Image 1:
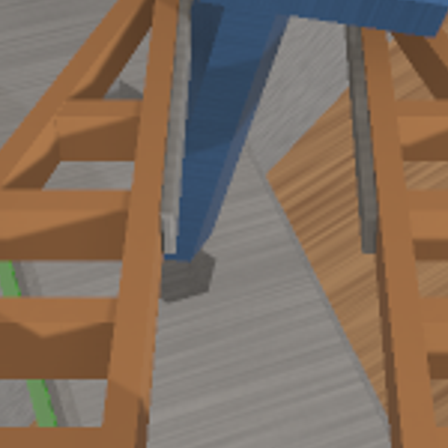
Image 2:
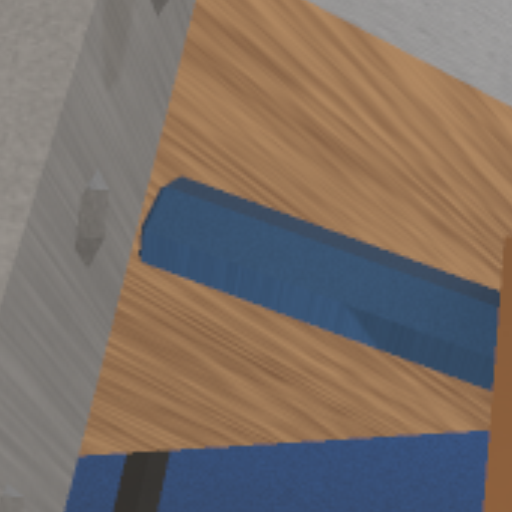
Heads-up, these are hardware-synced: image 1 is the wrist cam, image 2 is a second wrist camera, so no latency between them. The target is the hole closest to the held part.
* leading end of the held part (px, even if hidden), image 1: (171, 231)
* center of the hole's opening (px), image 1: (177, 270)
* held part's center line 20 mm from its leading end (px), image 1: (202, 134)
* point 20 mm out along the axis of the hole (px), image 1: (173, 149)
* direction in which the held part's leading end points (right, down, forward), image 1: [-0.21, 0.66, 0.72]
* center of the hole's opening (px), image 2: (92, 218)
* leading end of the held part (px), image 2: (156, 216)
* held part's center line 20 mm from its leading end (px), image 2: (345, 285)
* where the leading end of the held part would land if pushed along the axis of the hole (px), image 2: (93, 211)
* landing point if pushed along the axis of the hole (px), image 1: (172, 267)

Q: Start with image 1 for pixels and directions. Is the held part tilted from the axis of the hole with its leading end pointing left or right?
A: left

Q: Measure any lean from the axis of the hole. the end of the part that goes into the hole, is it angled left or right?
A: left

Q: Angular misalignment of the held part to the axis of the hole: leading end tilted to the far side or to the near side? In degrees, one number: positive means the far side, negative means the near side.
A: 11.7

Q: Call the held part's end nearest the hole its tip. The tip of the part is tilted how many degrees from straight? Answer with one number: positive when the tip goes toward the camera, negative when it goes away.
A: -11.7°

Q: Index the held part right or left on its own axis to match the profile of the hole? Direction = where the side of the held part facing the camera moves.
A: right

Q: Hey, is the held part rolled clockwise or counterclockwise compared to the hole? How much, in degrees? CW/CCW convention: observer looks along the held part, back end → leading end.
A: clockwise, 20.8 degrees

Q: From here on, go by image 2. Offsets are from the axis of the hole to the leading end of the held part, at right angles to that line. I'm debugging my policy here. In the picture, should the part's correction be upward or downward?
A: Downward

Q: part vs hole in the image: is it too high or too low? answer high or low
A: high
